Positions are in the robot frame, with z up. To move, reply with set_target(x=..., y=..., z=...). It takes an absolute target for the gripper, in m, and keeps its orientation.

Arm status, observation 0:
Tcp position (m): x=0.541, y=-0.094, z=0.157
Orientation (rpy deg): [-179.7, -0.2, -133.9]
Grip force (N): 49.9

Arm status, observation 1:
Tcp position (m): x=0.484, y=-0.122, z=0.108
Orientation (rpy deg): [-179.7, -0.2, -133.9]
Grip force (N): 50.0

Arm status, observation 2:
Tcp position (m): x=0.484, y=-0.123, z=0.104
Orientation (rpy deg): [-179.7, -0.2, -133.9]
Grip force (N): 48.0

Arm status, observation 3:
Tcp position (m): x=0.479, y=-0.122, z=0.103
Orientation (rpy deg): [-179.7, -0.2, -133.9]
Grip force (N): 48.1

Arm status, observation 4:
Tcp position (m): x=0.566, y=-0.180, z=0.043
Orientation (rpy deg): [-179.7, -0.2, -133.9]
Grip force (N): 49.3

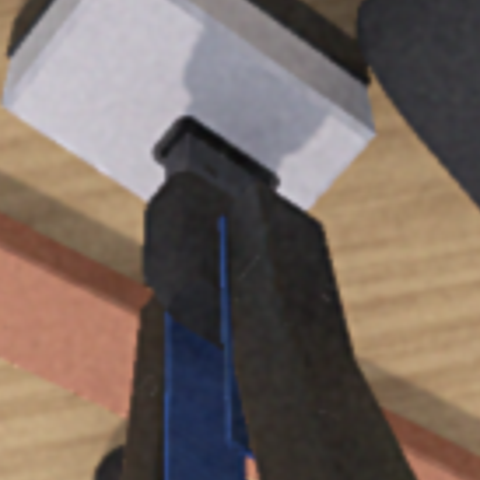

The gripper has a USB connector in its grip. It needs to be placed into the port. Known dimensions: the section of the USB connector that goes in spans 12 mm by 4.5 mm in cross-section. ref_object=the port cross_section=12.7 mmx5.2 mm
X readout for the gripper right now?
0.566
